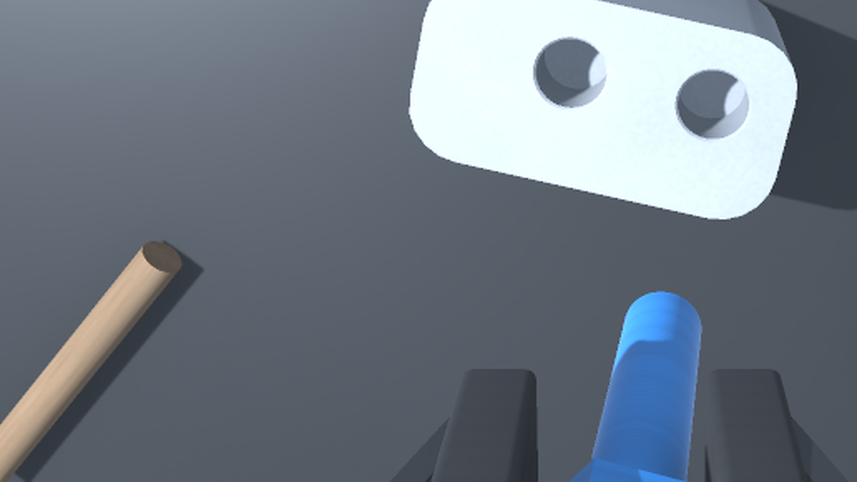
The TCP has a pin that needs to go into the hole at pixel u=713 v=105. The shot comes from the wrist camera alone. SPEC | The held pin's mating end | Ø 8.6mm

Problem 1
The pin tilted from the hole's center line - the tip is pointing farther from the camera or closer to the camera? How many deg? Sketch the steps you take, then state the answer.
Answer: If it were straight, the pin would be seen about 28° from end-on
It's seen about 29° from end-on
Its rear end leans 29 - 28 = 1° farther from the camera, so its tip points closer to the camera
Answer: Closer, 1 degree

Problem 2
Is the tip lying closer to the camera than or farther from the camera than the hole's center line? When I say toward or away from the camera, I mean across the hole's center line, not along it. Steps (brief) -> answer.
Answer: Tip at (662, 327), hole at (713, 105)
Gap along the axis ≈ 28.4 mm
Pushed straight in, it lands at (667, 226)
Its miss has a component of 120.3 px farther from the camera
Scale that way ≈ 6.98 px/mm
Offset = 120.3 / 6.98 = 17.2 mm
Answer: Farther

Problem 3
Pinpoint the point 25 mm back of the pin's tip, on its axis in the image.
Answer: (639, 467)

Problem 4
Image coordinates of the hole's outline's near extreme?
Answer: (713, 71)

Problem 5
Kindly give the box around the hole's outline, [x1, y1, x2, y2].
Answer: [677, 71, 749, 139]

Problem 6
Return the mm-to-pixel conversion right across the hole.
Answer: 7.5
